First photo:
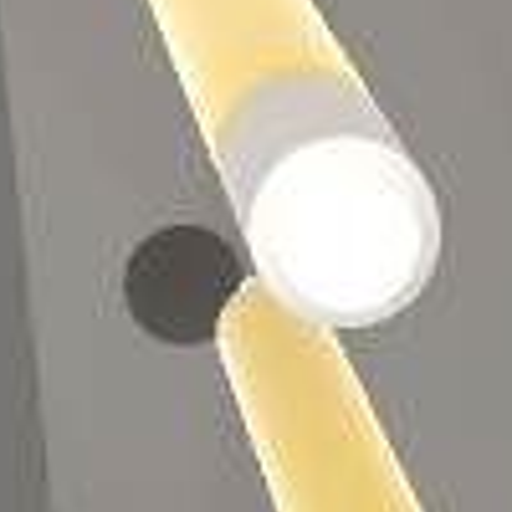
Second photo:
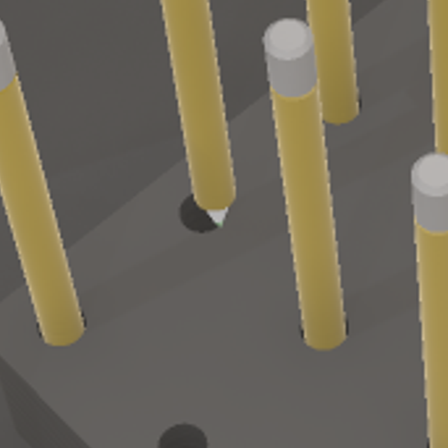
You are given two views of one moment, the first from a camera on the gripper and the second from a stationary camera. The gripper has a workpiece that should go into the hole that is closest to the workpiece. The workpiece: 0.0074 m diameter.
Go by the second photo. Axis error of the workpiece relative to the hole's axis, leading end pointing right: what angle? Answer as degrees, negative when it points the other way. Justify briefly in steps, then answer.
Leading end at [219, 224]
50 mm back along its center line: [196, 77]
If it were straight, that would be at [193, 76]
The difference has a component of 3.1 px right
At about 6.12 px/mm, that's 3.1 / 6.12 = 0.5 mm
Its back end leans asin(0.5 / 50) = 1° that way, so its leading end points left
Answer: -1
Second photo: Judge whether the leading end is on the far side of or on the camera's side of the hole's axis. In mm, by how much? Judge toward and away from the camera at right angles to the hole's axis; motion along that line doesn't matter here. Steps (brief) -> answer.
The second photo: leading end at [219, 224], hole at [203, 211]
The first photo: leading end at [250, 280], hole at [184, 285]
Let g be the gap along the axis, d the offset away from the second photo's camera, and s the offset to the right in the second photo
s ≈ 2.5 mm
In the second photo it looks -2.8 mm out along the axis: 0.5 g + 0.87 d = -2.8
In the first photo it looks 1.0 mm out along the axis: 0.32 g - 0.65 d - 0.69 s = 1.0
Solving: g = 0.9 mm, d = -3.7 mm
Answer: 3.7 mm to the camera's side
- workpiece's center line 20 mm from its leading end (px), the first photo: [292, 380]
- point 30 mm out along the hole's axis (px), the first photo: [235, 445]
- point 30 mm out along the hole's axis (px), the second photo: [187, 125]
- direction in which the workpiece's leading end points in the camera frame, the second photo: [-0.03, 0.53, 0.85]
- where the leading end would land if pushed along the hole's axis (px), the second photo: [220, 227]
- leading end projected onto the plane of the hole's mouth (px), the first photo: [248, 276]
